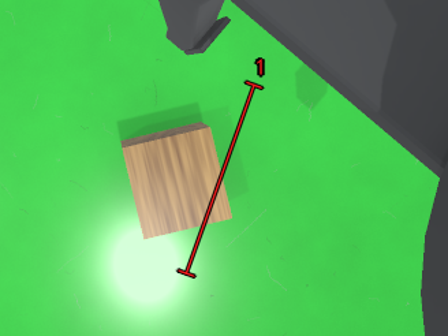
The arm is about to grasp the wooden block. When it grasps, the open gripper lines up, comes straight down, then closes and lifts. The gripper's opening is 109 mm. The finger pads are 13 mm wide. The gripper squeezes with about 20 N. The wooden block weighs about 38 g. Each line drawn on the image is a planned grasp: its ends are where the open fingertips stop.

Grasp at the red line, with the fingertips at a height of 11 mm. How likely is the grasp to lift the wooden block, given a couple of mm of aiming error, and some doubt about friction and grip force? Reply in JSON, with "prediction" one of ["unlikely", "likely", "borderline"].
{"prediction": "unlikely"}
